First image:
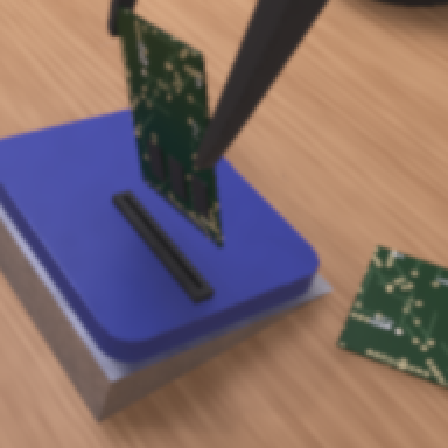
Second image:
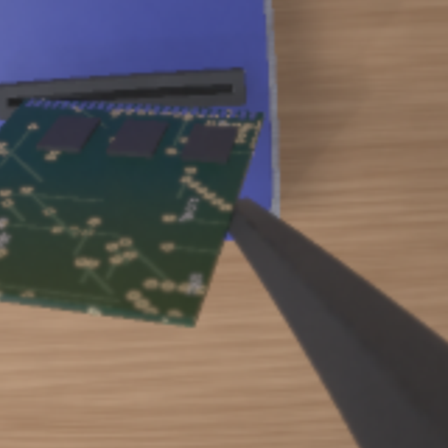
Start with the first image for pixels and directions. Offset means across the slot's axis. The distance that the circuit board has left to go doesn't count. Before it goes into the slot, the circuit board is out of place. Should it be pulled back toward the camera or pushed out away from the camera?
Pushed out

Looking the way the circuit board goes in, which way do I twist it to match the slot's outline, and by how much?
Counterclockwise, 2°

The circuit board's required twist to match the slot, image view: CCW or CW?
CCW

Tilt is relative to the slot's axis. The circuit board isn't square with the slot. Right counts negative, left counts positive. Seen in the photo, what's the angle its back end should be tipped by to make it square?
-17°

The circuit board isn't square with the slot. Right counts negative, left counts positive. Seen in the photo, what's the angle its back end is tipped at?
17°

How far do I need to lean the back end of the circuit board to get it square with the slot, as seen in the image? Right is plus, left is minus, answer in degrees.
17°

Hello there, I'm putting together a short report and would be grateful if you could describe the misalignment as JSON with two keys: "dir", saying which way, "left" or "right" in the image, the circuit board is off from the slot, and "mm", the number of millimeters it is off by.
{"dir": "right", "mm": 4}

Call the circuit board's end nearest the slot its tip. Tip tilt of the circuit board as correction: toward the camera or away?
As correction, the tip should be tilted 3° away from the camera.
